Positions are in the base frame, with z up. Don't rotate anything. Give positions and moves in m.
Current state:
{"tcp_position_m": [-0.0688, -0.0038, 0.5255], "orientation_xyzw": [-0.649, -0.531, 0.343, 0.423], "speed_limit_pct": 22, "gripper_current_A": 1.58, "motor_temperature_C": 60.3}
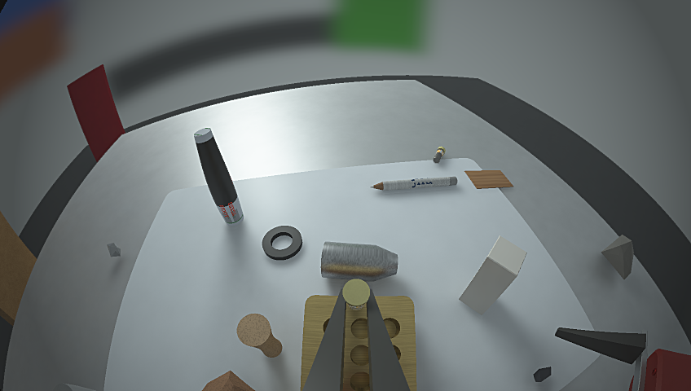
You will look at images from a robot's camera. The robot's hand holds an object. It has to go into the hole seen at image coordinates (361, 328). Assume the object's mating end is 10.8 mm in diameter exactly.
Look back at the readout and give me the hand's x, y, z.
[-0.0688, -0.0038, 0.5255]
